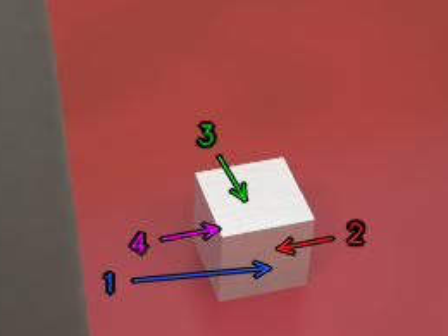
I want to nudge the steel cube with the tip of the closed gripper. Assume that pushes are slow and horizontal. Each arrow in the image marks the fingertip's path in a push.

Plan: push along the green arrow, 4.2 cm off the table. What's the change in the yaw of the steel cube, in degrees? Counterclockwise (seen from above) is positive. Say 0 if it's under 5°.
0
